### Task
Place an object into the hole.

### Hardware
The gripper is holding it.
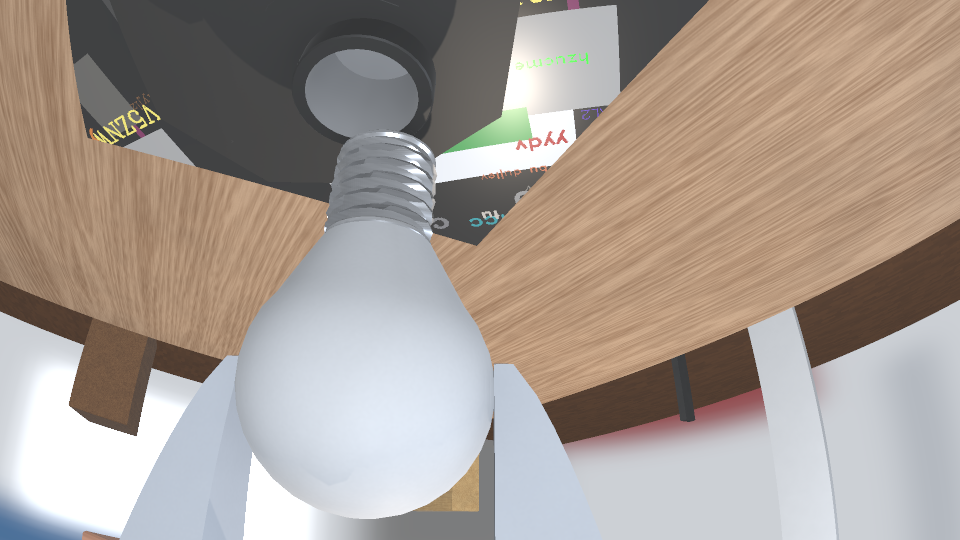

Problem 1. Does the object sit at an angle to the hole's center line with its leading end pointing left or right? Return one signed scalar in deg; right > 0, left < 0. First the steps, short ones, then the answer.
Leading end at (387, 159)
50 mm back along its center line: (367, 352)
If it were straight, that would be at (359, 344)
The difference has a component of 10.0 px right
At about 4.88 px/mm, that's 10.0 / 4.88 = 2.0 mm
Its tail end leans asin(2.0 / 50) = 2° that way, so its leading end points left
So: -2
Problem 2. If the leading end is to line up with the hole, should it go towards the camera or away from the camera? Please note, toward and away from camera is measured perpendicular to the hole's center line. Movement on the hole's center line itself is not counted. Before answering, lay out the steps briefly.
Leading end at (387, 159), hole at (360, 97)
Gap along the axis ≈ 1.5 mm
Pushed straight in, it lands at (388, 155)
Its miss has a component of 51.4 px away from the camera
Scale that way ≈ 3.0 px/mm
Offset = 51.4 / 3.0 = 17.1 mm
So: Towards
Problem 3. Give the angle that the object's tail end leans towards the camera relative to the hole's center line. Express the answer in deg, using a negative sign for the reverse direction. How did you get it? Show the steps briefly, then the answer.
If it were straight, the object would be seen about 46° from end-on
It's seen about 52° from end-on
Its tail end leans 52 - 46 = 6° away from the camera, so its leading end points towards the camera
So: -6
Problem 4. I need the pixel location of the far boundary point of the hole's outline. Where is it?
(353, 138)
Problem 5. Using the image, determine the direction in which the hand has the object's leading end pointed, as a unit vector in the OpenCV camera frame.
[0.00, -0.91, 0.42]
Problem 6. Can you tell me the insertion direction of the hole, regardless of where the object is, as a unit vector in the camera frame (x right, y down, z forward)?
[0.00, -0.86, 0.52]
